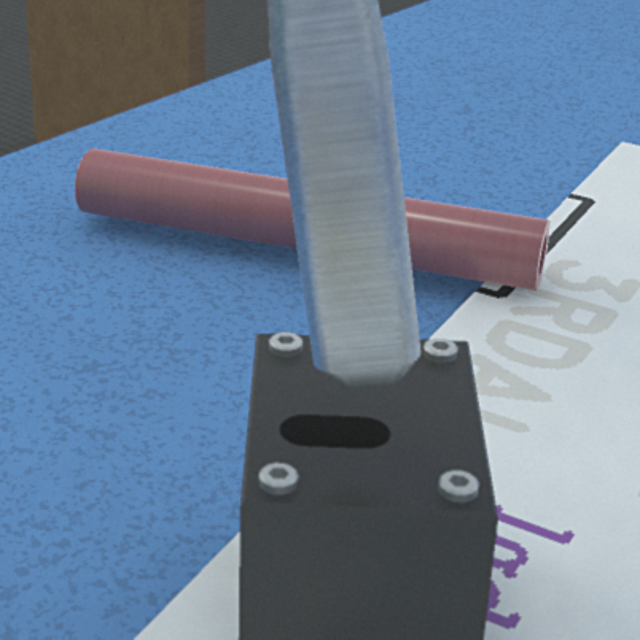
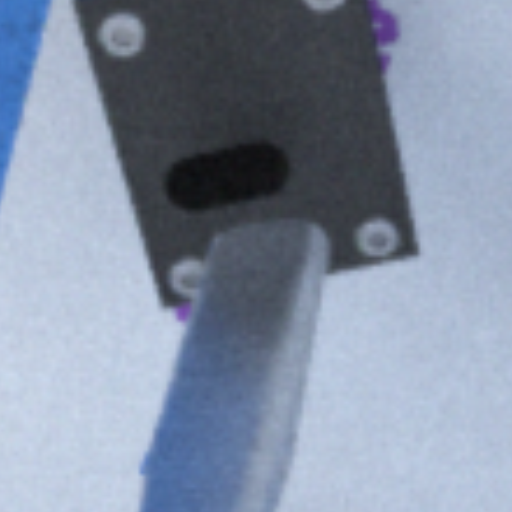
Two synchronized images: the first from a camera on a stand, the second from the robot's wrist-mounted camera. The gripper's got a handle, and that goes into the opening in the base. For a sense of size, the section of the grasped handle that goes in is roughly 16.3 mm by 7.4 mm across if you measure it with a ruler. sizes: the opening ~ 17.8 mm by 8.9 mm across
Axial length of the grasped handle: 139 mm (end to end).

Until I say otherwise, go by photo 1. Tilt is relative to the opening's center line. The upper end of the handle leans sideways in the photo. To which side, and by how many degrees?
Left, 9°

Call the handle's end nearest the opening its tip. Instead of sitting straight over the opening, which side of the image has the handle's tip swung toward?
Right

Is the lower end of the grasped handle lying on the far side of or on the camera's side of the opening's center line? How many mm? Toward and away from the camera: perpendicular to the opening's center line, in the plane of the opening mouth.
3.3 mm to the camera's side

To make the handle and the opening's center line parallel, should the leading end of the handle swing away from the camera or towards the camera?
away

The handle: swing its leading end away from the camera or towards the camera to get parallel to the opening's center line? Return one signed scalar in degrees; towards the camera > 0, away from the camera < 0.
-4
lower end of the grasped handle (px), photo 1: [369, 380]
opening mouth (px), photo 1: [334, 431]
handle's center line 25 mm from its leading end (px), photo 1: [350, 230]
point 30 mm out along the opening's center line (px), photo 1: [343, 266]
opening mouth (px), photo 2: [227, 177]
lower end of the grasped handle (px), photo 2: [272, 236]
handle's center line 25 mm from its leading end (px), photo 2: [248, 334]
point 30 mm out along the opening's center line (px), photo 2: [236, 293]
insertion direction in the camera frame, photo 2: [-0.03, -0.50, 0.87]
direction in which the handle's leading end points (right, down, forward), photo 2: [0.14, -0.46, 0.88]
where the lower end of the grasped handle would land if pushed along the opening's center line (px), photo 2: [266, 191]
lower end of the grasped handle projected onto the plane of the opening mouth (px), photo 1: [365, 445]

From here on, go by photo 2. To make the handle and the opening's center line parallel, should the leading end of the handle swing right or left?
left

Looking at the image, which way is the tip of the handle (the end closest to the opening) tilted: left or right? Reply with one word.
right
